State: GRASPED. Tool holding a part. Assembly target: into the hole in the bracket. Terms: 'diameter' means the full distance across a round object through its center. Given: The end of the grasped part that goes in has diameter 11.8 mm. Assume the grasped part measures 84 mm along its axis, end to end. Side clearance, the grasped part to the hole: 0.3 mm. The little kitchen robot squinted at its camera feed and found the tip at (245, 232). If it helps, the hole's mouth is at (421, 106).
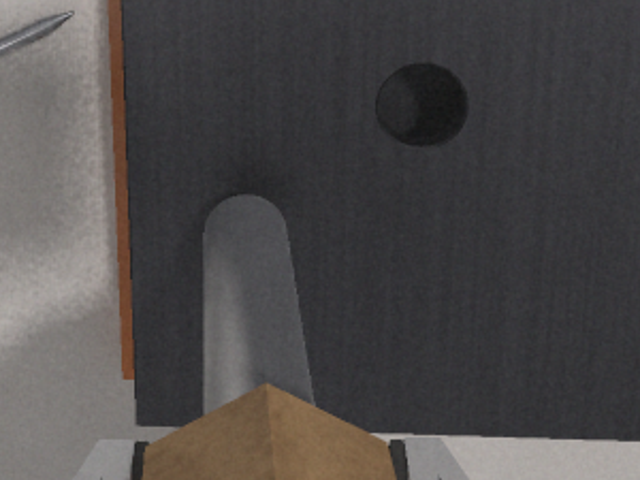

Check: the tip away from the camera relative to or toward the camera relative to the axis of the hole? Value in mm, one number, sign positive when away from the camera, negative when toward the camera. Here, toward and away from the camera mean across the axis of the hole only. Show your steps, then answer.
Tip at (245, 232), hole at (421, 106)
Gap along the axis ≈ 7.1 mm
Pushed straight in, it lands at (248, 212)
Its miss has a component of 97.8 px away from the camera
Scale that way ≈ 6.43 px/mm
Offset = 97.8 / 6.43 = 15.2 mm
Answer: +15.2
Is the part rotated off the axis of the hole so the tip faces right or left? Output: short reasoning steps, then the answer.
Tip at (245, 232)
50 mm back along its center line: (261, 443)
If it were straight, that would be at (218, 444)
The difference has a component of 42.6 px right
At about 9.88 px/mm, that's 42.6 / 9.88 = 4.3 mm
Its tail end leans asin(4.3 / 50) = 5° that way, so its tip points left
Answer: Left
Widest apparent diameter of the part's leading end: 82 px
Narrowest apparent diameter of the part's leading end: 75 px
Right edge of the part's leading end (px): (286, 229)
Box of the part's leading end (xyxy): [204, 194, 286, 270]
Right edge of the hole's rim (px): (465, 104)
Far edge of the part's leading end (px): (248, 270)
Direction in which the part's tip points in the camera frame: [-0.02, -0.27, 0.96]
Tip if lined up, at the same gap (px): (426, 123)
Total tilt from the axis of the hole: 5°
